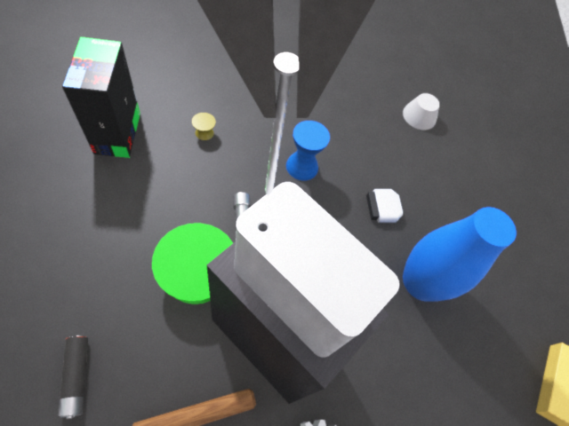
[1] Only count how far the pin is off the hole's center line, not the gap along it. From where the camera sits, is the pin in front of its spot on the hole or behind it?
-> behind
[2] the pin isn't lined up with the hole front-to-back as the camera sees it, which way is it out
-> back, away from the camera
